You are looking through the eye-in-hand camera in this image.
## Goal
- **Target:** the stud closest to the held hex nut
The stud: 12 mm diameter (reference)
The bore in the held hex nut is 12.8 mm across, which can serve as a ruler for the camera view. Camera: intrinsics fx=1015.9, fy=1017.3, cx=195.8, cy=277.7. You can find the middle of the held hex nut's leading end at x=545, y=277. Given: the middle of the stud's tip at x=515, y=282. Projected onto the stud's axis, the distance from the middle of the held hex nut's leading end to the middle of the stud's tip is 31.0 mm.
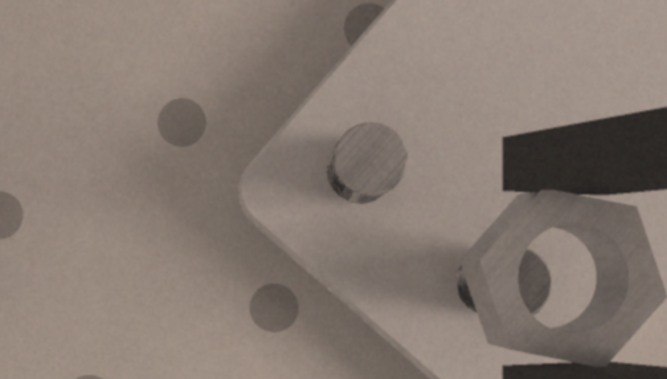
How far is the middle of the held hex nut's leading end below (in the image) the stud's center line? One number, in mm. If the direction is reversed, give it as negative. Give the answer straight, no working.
-0.8

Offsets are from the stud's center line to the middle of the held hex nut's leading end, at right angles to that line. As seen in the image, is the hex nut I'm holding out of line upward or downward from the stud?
upward

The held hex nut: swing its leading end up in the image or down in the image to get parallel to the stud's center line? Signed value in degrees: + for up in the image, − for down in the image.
0
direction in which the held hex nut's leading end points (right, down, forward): [0.02, -0.01, 1.00]
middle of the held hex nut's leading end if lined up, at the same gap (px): x=577, y=283
